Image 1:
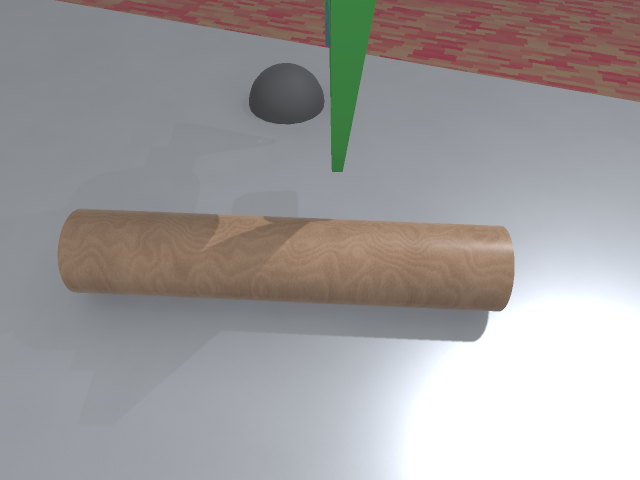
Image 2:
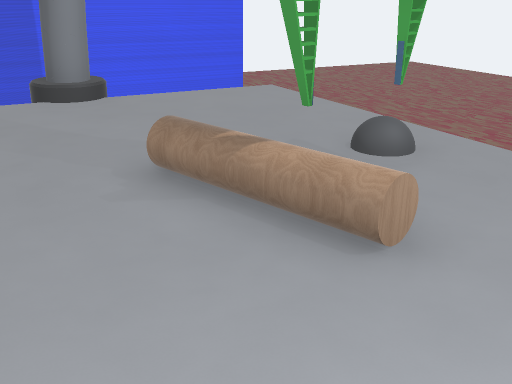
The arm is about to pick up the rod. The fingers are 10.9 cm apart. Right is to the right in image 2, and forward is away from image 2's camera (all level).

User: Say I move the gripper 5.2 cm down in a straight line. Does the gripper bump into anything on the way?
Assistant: Yes.
